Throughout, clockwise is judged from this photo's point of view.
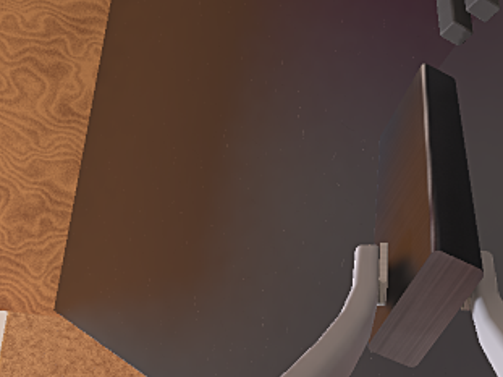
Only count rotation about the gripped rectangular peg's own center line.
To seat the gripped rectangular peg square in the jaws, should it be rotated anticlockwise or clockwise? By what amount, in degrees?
25° anticlockwise
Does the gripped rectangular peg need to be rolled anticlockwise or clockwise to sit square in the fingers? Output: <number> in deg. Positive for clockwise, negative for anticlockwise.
-25
